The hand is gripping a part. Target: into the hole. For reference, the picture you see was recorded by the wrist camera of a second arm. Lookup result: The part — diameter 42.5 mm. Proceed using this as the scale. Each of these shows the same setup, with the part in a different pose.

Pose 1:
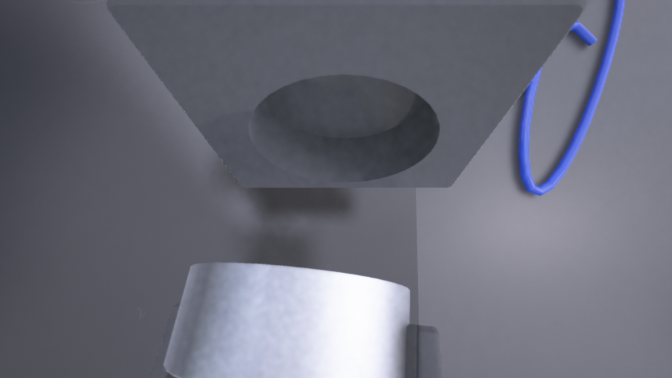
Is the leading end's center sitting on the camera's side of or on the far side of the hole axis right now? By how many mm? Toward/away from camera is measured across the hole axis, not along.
3 mm to the far side
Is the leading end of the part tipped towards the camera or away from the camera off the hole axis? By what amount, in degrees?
2° towards
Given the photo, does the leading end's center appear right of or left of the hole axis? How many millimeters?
8 mm left

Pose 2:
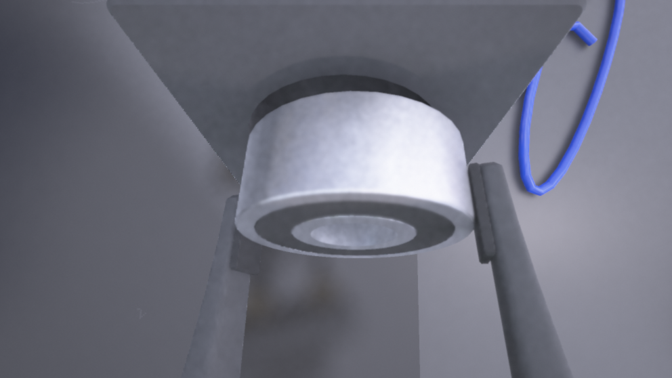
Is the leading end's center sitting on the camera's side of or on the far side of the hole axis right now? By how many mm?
6 mm to the camera's side
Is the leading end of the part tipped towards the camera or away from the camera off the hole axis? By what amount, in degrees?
0°
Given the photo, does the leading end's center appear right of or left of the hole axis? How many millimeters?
2 mm right

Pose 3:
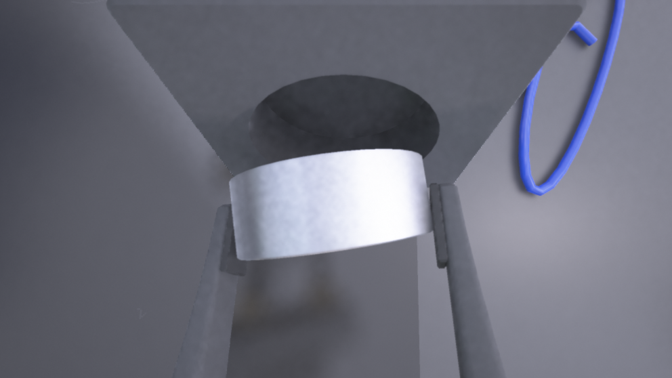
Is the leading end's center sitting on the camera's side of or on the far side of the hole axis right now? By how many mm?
1 mm to the far side
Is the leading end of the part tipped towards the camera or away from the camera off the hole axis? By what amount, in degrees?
18° towards
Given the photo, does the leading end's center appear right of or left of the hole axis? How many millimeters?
4 mm left

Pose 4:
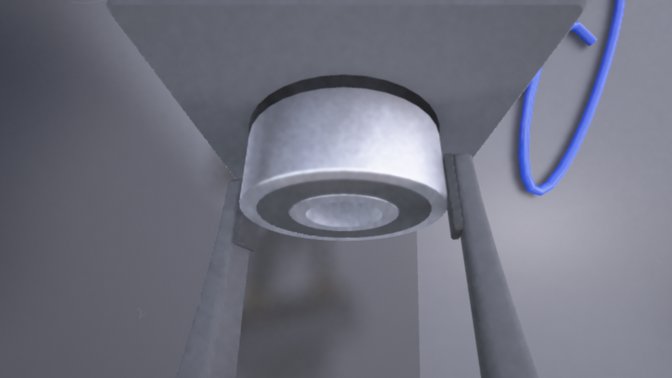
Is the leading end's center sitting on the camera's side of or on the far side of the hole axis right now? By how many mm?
0 mm
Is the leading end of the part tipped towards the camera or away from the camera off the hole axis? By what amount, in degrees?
0°
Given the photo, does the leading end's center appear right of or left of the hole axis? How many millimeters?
0 mm

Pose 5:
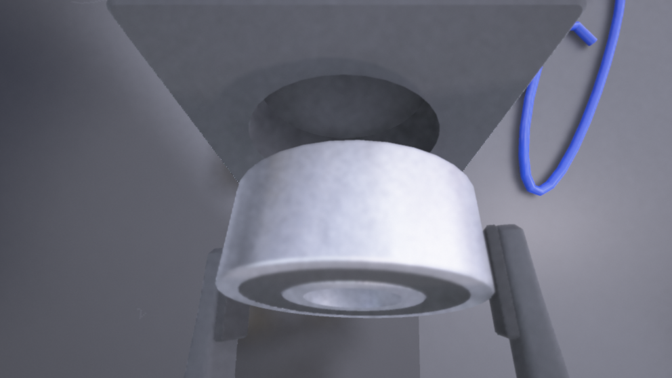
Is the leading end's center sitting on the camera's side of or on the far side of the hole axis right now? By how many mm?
7 mm to the camera's side
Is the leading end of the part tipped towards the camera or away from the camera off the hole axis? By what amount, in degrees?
6° away
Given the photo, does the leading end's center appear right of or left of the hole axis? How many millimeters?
2 mm right

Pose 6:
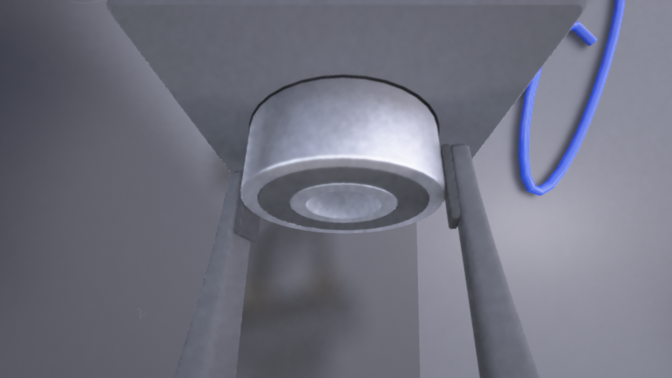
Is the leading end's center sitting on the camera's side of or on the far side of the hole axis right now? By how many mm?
0 mm
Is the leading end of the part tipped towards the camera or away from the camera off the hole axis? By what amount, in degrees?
0°
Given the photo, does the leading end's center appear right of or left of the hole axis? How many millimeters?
0 mm

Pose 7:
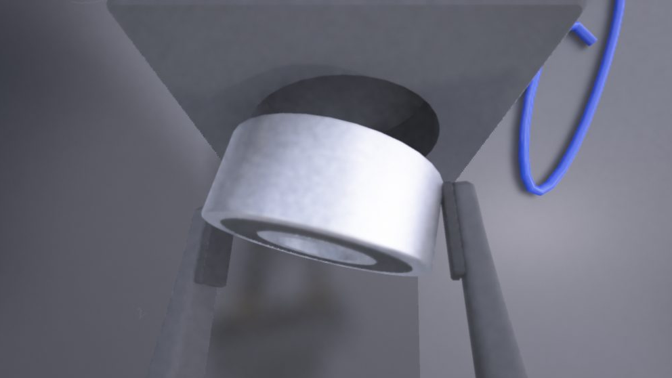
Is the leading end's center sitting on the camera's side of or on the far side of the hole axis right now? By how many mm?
5 mm to the camera's side
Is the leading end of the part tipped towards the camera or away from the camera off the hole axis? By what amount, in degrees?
4° towards
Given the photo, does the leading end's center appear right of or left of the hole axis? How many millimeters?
2 mm left

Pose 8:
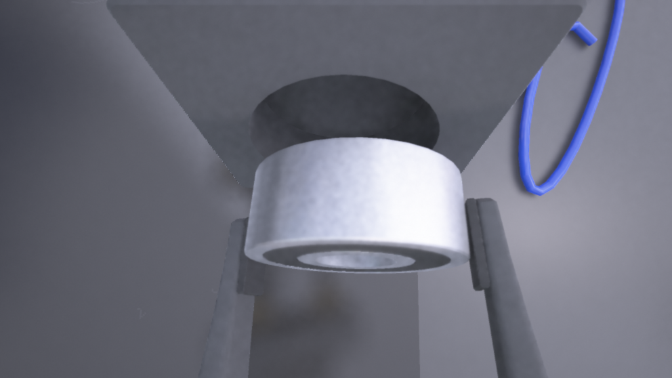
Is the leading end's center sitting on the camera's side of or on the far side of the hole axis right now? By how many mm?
1 mm to the camera's side
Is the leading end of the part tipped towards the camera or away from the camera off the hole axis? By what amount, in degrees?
3° towards
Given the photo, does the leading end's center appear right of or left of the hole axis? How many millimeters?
3 mm right
